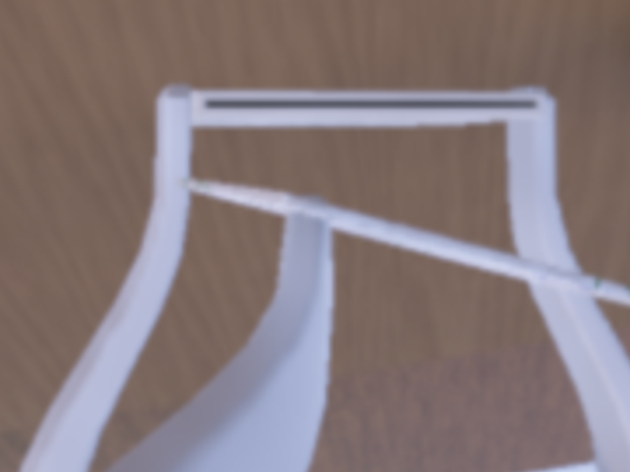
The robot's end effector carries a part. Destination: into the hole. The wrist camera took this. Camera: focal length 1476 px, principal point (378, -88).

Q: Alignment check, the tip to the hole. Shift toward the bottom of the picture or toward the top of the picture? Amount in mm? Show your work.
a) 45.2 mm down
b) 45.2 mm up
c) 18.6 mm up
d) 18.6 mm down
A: Tip at (358, 230), hole at (375, 104)
Gap along the axis ≈ 21.2 mm
Pushed straight in, it lands at (327, 224)
Its miss has a component of 119.7 px toward the bottom of the picture
Scale that way ≈ 6.42 px/mm
Offset = 119.7 / 6.42 = 18.6 mm
=> c
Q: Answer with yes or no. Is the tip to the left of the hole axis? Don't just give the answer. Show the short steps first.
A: Tip at (358, 230), hole at (375, 104)
Gap along the axis ≈ 21.2 mm
Pushed straight in, it lands at (327, 224)
Its miss has a component of 47.8 px to the left
Scale that way ≈ 6.18 px/mm
Offset = 47.8 / 6.18 = 7.7 mm
=> Yes
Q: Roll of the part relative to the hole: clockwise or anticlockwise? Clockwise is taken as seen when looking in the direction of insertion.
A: Clockwise
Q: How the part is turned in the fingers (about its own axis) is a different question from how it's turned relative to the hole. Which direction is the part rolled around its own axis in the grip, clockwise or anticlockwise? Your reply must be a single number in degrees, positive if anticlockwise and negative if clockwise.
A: -16
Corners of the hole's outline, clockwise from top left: (210, 99), (532, 100), (532, 109), (210, 108)
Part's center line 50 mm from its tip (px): (459, 252)
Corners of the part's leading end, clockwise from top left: (185, 180), (524, 272), (523, 278), (184, 187)
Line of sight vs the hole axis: 14°
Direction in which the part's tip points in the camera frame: [-0.24, 0.16, 0.96]
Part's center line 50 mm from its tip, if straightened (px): (459, 252)
